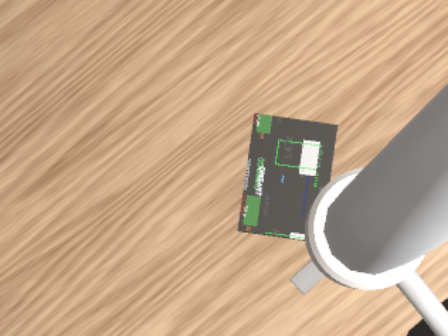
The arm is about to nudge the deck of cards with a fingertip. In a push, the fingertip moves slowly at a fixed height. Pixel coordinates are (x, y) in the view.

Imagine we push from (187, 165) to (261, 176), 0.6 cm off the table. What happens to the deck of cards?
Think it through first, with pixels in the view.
In the view, it goes mostly right.
The center of mass is at (287, 178).
The push's line passes through the center of mass.
Pushing right, through the center of mass, slides it with almost no turn.
Answer: It slides along with almost no turn.
